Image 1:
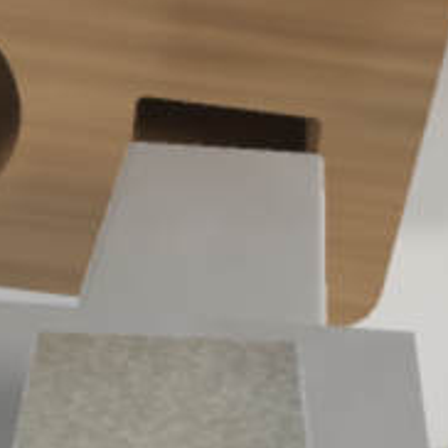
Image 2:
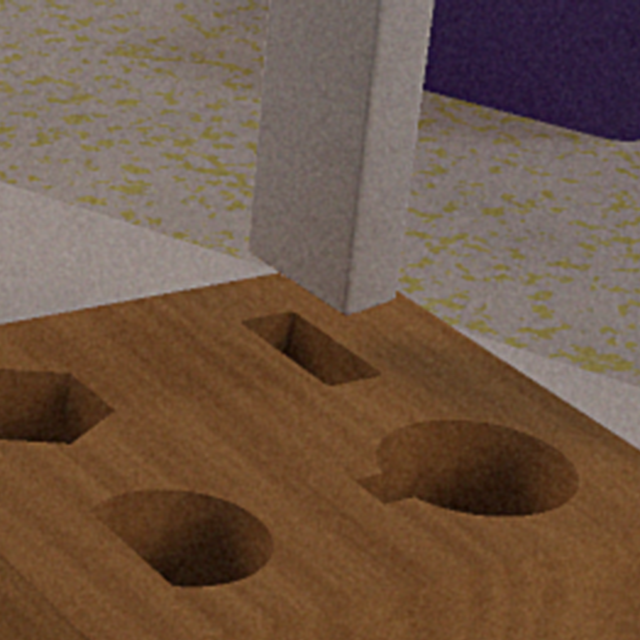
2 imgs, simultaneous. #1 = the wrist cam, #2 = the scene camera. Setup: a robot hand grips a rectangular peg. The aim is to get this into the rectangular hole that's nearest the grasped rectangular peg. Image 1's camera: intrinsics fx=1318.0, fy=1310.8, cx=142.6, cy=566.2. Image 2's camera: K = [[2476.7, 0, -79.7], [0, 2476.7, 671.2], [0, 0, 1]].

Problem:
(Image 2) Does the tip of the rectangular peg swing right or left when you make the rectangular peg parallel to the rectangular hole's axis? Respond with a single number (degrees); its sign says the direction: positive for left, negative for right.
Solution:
2
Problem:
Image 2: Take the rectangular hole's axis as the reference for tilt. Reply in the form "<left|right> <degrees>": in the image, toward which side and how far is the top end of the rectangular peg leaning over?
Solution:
left 2
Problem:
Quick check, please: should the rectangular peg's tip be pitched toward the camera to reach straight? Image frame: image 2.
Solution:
Yes
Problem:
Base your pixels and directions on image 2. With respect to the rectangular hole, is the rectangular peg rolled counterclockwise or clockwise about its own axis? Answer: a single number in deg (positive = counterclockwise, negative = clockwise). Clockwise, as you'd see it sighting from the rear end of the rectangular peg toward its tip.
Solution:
5
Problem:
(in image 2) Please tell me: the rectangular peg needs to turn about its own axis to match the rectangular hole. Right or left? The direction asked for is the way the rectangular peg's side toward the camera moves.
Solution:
Left
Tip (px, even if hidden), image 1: (223, 185)
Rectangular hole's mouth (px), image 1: (224, 145)
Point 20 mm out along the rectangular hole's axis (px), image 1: (222, 198)
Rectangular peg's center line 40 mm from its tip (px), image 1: (207, 289)
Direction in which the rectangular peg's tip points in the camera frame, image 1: [0.10, -0.60, 0.79]
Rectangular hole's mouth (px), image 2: (310, 347)
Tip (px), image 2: (319, 277)
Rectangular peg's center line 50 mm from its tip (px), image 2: (345, 43)
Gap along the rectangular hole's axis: 1.56 cm
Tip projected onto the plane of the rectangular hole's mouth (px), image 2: (309, 347)
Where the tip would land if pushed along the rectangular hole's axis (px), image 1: (224, 145)
